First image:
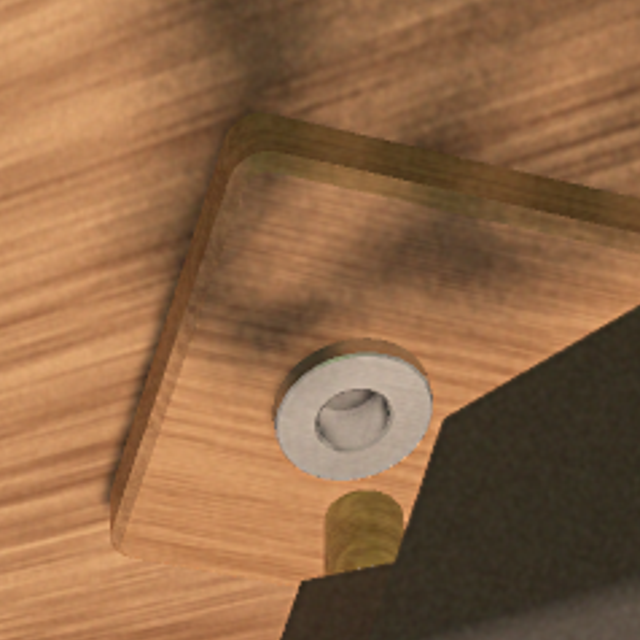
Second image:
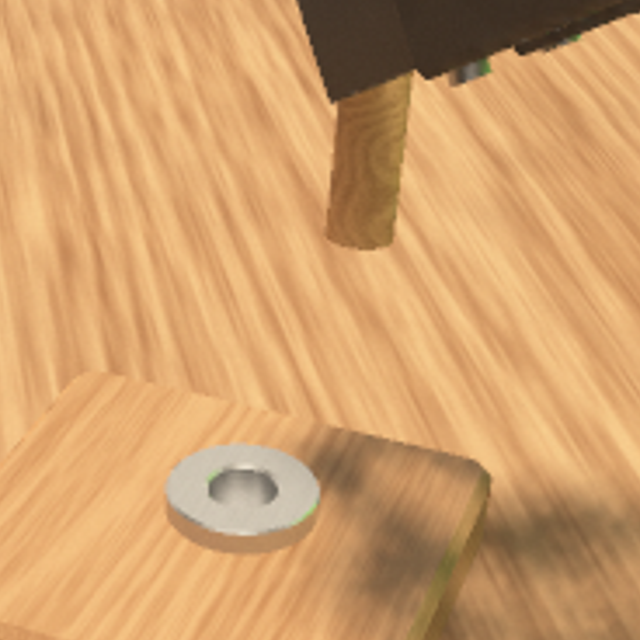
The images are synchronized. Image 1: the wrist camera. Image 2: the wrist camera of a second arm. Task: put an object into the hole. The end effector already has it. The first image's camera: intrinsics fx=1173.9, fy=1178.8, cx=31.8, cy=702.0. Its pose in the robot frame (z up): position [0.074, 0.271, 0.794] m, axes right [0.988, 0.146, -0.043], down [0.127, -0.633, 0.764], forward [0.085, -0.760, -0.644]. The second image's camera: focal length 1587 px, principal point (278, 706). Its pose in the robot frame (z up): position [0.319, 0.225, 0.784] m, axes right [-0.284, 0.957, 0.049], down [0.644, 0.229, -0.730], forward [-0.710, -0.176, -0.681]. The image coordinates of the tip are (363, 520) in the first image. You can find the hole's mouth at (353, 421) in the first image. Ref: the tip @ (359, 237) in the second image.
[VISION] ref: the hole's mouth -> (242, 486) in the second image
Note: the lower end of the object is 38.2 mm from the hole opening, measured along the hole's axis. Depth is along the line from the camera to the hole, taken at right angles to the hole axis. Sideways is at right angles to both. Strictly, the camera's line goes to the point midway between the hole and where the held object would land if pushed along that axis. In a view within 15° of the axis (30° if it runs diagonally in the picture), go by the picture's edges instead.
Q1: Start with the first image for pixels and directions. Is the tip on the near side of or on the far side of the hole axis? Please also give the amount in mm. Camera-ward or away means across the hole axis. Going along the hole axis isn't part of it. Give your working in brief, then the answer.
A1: The first image: tip at (363, 520), hole at (353, 421)
The second image: tip at (359, 237), hole at (242, 486)
Let g be the gap along the axis, d the offset away from the first image's camera, and s the offset to the right in the first image
s ≈ -1.4 mm
In the first image it looks 11.6 mm out along the axis: 0.62 g + 0.79 d = 11.6
In the second image it looks 34.0 mm out along the axis: 0.82 g - 0.13 d - 0.56 s = 34.0
Solving: g = 38.1 mm, d = -15.2 mm
Answer: 15.2 mm to the near side

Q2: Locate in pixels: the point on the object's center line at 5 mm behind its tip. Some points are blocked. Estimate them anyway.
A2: (364, 548)

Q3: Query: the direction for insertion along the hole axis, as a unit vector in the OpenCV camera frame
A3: [0.04, -0.76, 0.64]

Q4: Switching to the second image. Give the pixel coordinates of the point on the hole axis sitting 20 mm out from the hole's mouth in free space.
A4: (247, 368)

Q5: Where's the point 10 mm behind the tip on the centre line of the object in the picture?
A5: (367, 163)

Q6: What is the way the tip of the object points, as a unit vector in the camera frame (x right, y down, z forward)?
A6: [-0.07, 0.80, 0.59]

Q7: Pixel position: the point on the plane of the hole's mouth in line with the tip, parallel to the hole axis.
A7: (338, 471)

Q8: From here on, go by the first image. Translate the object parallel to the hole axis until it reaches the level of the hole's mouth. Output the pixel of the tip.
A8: (326, 340)

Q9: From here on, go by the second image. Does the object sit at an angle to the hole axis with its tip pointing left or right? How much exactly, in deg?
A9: 1° left

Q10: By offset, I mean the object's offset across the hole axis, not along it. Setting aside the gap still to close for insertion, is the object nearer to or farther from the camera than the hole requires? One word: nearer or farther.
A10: farther

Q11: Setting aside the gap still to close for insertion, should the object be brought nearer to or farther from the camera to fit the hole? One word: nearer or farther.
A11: nearer
